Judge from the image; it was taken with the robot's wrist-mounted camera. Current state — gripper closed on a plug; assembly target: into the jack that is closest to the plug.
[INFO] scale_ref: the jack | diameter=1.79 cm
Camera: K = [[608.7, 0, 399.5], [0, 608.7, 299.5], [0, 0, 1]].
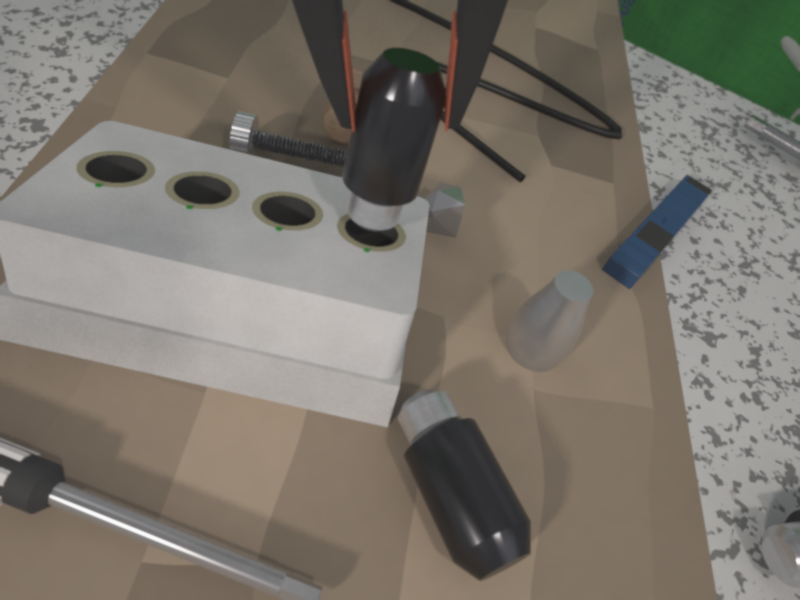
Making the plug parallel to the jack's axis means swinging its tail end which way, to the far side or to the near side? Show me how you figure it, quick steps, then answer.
If it were straight, the plug would be seen about 58° from end-on
It's seen about 56° from end-on
Its tail end leans 58 - 56 = 2° to the near side, so its tip points to the far side
Final answer: Far side

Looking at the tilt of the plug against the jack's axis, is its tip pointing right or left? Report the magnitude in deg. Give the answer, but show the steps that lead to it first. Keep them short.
Tip at x=371, y=219
50 mm back along its center line: x=409, y=69
If it were straight, that would be at x=405, y=65
The difference has a component of 4.1 px right
At about 3.71 px/mm, that's 4.1 / 3.71 = 1.1 mm
Its tail end leans asin(1.1 / 50) = 1° that way, so its tip points left
Final answer: Left, 1°

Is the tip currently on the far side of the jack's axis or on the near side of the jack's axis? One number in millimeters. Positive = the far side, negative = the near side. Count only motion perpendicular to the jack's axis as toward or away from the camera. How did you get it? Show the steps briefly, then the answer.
Tip at x=371, y=219, jack at x=371, y=230
Gap along the axis ≈ 3.8 mm
Pushed straight in, it lands at x=369, y=229
Its miss has a component of 0.8 px to the far side
Scale that way ≈ 1.67 px/mm
Offset = 0.8 / 1.67 = 0.5 mm
Final answer: +0.5
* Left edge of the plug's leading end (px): x=353, y=215
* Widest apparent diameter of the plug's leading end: 37 px
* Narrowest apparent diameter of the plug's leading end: 21 px
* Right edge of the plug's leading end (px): x=389, y=224
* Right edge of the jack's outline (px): x=398, y=236
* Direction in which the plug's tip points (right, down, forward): [-0.23, 0.72, 0.65]
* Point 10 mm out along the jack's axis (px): x=377, y=204
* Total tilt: 3°
